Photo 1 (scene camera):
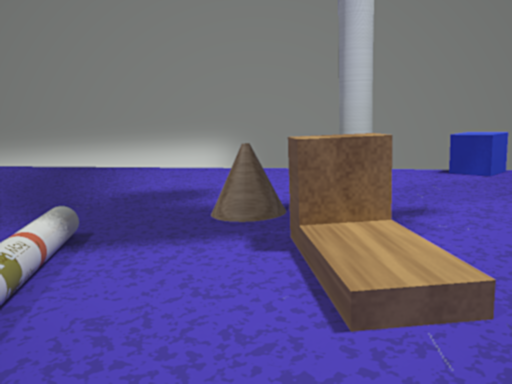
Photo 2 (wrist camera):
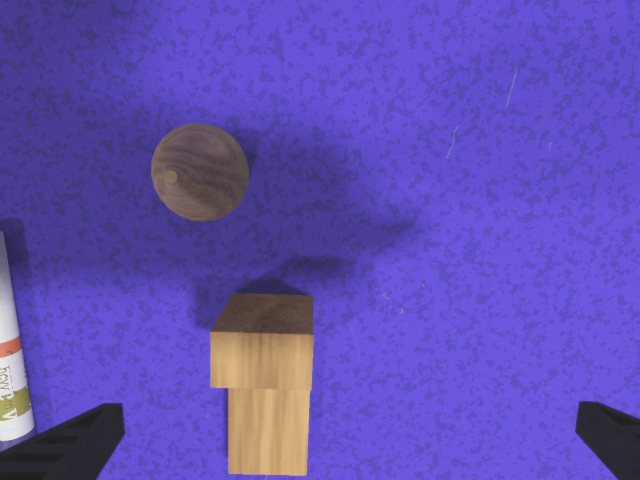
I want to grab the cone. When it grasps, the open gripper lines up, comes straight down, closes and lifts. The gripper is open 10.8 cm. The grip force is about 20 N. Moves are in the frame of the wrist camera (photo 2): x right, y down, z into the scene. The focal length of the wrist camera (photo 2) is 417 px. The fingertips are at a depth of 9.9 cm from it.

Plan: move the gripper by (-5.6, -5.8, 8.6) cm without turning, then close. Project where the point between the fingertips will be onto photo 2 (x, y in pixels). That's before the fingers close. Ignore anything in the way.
(211, 204)

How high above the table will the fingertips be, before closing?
1.2 cm

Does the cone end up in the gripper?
No
